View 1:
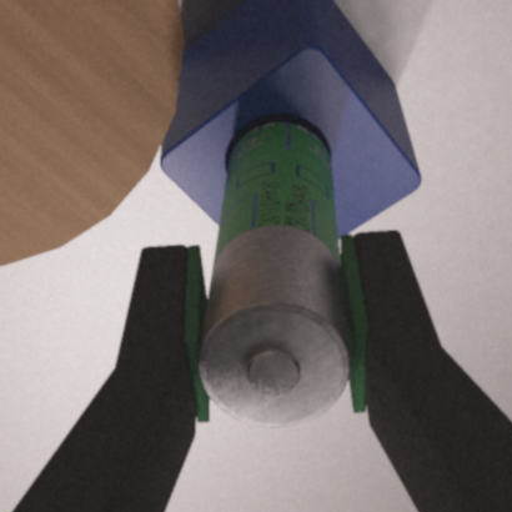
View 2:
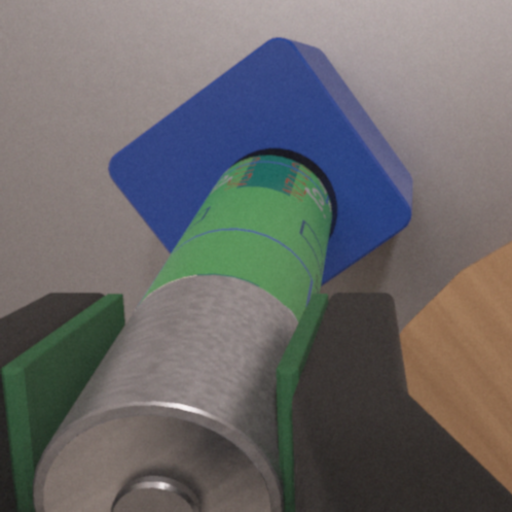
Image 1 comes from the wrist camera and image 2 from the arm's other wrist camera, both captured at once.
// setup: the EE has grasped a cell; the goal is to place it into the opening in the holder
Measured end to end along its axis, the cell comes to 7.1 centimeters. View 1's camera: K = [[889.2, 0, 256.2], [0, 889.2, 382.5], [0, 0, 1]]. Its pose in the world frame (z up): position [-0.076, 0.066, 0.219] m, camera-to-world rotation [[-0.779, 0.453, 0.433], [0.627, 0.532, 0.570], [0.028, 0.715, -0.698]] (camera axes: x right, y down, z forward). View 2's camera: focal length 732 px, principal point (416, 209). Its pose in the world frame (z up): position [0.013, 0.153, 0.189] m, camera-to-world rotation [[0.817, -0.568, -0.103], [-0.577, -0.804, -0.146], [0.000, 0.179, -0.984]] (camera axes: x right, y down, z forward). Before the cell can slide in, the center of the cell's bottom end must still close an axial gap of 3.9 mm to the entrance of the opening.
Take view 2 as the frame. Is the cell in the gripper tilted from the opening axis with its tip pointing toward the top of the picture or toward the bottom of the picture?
up
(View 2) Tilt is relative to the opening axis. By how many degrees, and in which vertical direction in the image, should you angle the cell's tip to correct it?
10° down
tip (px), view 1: (279, 172)
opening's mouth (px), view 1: (278, 162)
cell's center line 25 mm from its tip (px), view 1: (278, 226)
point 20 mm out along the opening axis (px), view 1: (282, 219)
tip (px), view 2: (271, 212)
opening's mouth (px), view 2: (276, 209)
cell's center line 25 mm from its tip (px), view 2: (247, 275)
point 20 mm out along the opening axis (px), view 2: (251, 232)
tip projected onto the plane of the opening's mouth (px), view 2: (275, 208)
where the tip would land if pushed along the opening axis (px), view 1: (278, 162)
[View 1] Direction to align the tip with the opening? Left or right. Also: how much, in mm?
0.2 mm left
